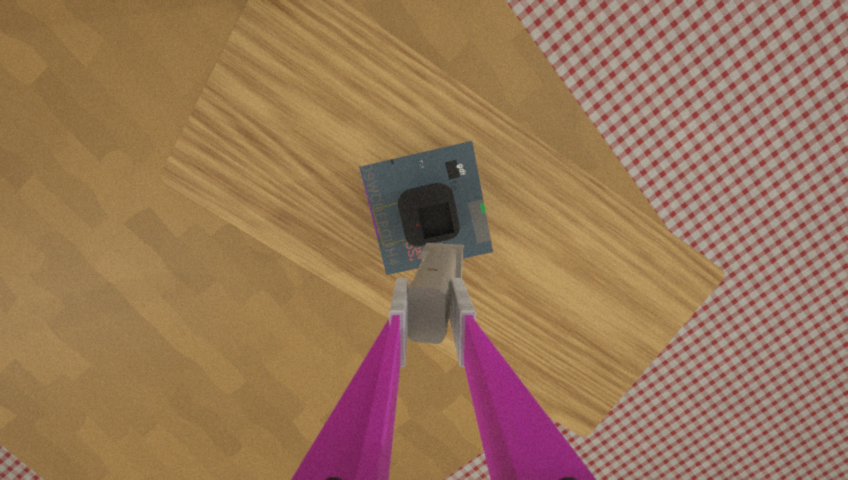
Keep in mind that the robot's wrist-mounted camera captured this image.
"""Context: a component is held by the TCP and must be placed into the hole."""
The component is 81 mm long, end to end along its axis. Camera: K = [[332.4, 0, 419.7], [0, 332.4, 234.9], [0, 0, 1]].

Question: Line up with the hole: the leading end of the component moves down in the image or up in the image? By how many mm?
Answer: 18.5 mm up
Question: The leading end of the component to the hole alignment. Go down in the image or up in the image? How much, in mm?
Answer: 18.5 mm up
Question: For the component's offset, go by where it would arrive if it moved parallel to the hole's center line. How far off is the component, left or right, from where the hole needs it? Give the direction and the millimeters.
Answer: 2.9 mm right
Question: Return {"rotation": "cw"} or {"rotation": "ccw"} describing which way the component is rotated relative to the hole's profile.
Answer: {"rotation": "cw"}
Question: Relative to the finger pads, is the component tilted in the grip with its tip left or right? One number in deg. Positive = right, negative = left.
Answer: 10
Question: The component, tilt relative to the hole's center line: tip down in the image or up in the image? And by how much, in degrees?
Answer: 3° up
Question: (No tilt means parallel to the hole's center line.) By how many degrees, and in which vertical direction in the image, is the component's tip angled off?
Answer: 3° up
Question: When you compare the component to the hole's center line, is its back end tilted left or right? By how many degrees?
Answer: 10° left
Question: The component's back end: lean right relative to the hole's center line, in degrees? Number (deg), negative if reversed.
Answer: -10
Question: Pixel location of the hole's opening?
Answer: [436, 220]
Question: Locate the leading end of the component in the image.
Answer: [444, 260]
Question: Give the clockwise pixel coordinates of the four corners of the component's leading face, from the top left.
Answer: [427, 243], [462, 245], [461, 278], [427, 275]
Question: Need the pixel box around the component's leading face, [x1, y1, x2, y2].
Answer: [427, 243, 462, 278]
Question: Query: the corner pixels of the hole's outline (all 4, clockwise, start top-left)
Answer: [417, 208], [448, 202], [454, 232], [424, 239]
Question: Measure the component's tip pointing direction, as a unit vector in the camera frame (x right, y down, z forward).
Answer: [0.17, -0.22, 0.96]
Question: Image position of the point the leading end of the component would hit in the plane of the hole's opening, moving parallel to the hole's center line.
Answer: [439, 242]
